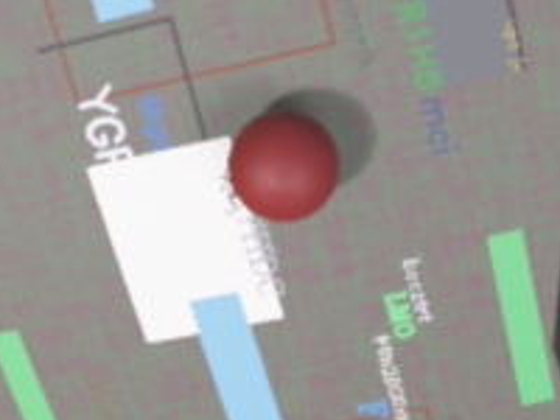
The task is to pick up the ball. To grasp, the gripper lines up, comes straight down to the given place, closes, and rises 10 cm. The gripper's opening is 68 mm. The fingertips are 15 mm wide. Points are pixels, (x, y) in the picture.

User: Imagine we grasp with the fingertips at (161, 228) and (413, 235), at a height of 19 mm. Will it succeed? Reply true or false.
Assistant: false
